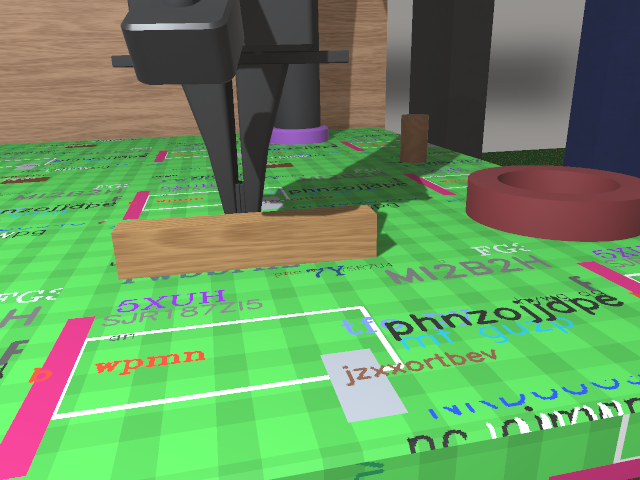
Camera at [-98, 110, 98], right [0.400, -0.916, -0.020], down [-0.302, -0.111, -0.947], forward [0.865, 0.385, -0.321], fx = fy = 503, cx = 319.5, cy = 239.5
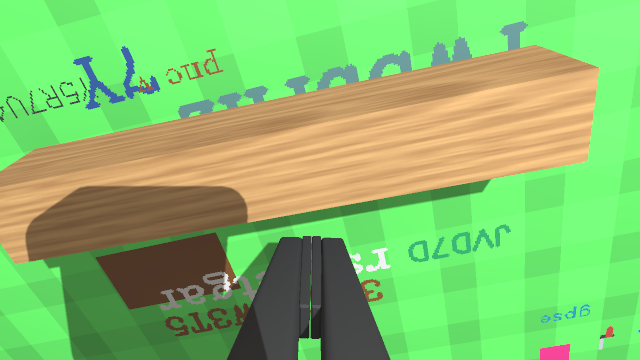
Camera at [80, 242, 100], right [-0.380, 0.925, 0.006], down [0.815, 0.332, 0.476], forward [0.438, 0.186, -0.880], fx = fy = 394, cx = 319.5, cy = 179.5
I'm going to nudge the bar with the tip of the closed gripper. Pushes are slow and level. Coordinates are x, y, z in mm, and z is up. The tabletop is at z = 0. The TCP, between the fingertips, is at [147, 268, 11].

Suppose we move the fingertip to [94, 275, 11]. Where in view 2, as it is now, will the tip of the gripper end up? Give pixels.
[423, 90]

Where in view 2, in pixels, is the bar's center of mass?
[275, 154]

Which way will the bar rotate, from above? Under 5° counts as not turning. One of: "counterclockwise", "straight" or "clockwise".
counterclockwise

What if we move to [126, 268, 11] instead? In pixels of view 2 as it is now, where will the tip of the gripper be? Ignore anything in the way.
[342, 192]

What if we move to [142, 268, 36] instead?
[317, 305]

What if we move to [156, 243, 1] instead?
[227, 228]

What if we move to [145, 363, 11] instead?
[584, 333]

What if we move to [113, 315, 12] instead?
[521, 212]
